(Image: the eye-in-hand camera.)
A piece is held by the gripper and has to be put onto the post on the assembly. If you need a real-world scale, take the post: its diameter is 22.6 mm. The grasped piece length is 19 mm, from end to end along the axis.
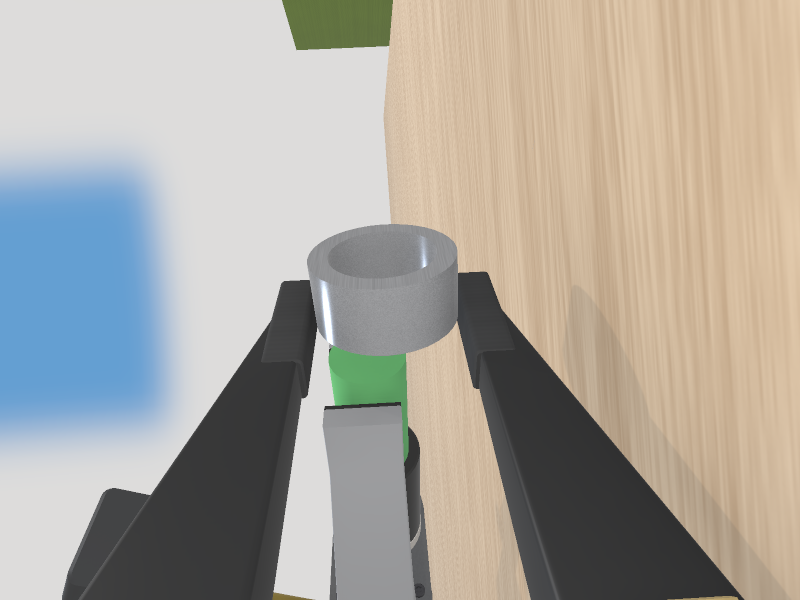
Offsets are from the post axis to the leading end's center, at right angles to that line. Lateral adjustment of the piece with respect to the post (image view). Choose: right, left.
Left
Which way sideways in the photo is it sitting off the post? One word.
right
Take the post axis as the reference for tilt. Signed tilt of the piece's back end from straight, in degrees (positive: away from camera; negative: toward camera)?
+7°
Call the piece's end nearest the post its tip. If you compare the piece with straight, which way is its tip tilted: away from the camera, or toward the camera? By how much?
Toward the camera, 7 degrees
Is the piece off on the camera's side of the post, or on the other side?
the camera's side
